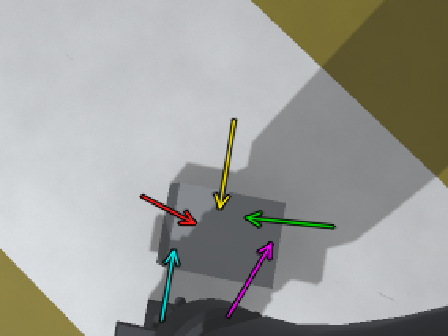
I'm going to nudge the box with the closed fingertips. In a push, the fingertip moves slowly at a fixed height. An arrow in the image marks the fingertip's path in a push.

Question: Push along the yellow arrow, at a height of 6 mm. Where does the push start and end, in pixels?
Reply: From (234, 120) to (219, 207)

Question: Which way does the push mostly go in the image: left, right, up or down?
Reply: down

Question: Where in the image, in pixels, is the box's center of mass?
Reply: (219, 234)

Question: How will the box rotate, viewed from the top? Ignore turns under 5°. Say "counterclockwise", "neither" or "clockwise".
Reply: neither
